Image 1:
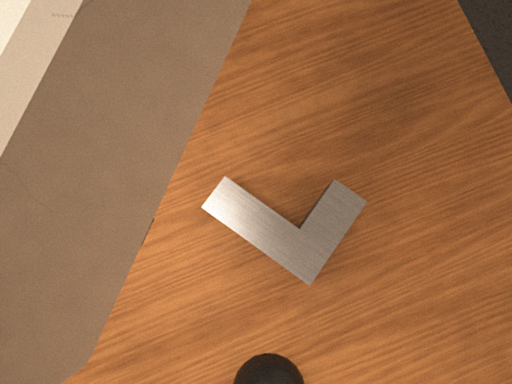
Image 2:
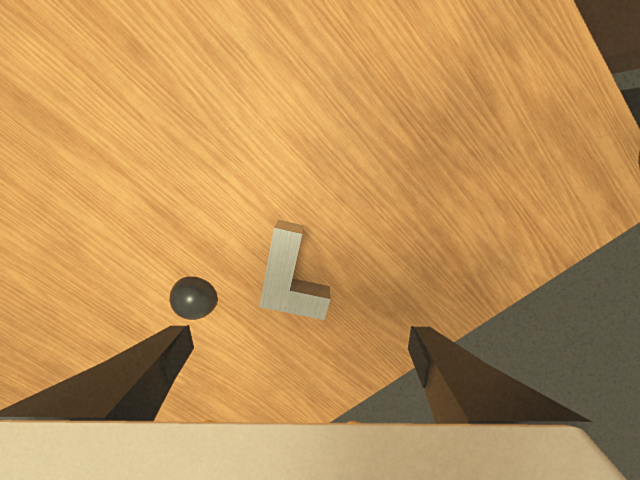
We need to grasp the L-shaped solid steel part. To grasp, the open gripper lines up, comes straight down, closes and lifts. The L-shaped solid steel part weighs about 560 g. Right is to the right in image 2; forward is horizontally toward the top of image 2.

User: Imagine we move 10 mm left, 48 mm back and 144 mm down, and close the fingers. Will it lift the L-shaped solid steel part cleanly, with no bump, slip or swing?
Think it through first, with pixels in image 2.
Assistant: Open fingertips: [256, 273] and [349, 273]
Their height above the table: 7 mm
Way in: clear.
The fingers overlap it by 17 mm from their tips.
Width at the pads: 25 mm
Once gripped, the pads press on it head-on.
Weight: about 560 g
Center of mass: [290, 277], 10 mm horizontally from the middle of where it's gripped
The pads can hold that.
Answer: Yes.

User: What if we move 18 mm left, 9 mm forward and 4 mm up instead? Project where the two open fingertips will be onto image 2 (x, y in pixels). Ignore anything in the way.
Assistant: [138, 325] and [368, 326]

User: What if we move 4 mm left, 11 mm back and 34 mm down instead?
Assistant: [215, 310] and [381, 311]

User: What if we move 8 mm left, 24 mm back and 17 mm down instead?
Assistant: [200, 350] and [378, 351]

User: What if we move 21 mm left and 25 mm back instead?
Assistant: [155, 379] and [355, 380]

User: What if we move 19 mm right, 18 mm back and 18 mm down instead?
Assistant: [251, 340] and [431, 340]

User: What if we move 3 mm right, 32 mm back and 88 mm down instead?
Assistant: [254, 289] and [373, 289]

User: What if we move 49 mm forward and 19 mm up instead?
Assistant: [134, 247] and [448, 247]

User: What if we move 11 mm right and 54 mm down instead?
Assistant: [249, 275] and [400, 275]
